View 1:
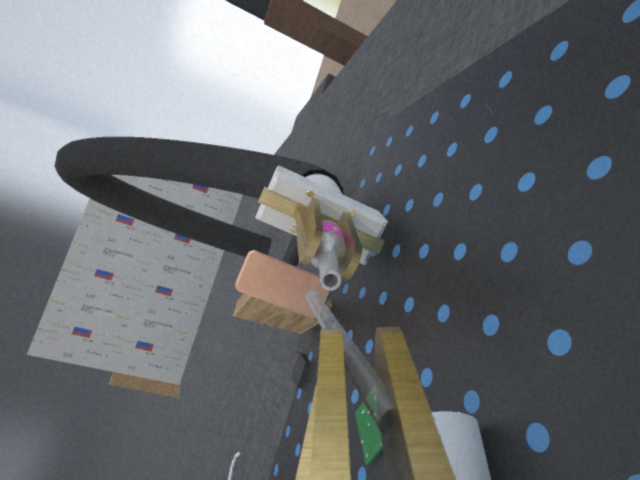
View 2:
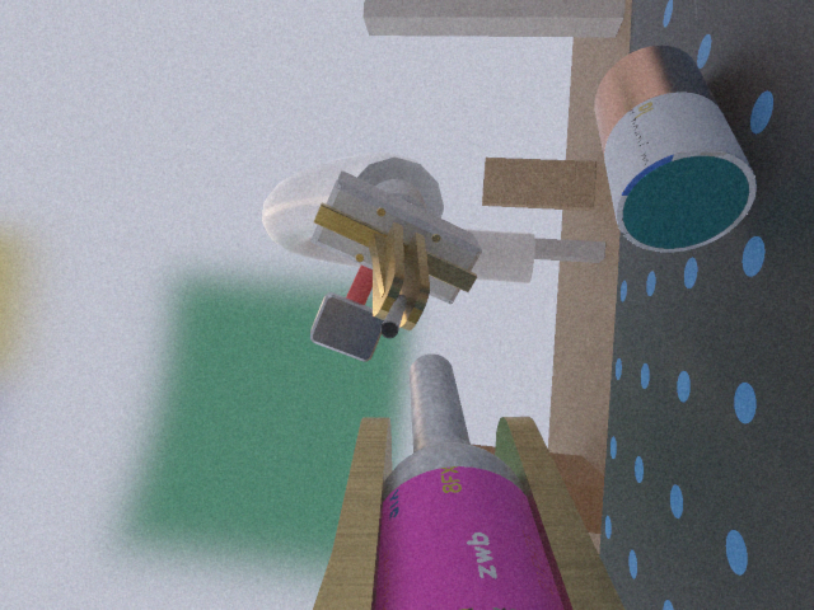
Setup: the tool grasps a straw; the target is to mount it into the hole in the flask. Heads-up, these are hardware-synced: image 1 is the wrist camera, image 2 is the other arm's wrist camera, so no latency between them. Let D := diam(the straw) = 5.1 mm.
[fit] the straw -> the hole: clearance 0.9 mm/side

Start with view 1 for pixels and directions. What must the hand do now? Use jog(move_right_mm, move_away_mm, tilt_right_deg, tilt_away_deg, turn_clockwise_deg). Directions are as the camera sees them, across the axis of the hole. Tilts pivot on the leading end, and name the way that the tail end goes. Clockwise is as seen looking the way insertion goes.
jog(8.5, 4.7, -9, 11, 0)
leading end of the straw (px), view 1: [311, 296]
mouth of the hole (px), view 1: [330, 280]
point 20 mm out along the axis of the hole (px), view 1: [332, 298]
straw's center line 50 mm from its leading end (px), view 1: [337, 335]
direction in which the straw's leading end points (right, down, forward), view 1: [-0.18, -0.08, 0.98]
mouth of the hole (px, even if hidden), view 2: [431, 373]
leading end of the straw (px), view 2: [389, 329]
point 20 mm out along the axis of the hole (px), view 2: [426, 338]
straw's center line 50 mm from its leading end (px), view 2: [397, 309]
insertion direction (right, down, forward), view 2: [0.04, 0.34, -0.94]
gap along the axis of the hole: 27 mm
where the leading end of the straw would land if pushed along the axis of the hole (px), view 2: [388, 375]
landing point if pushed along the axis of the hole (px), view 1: [311, 272]
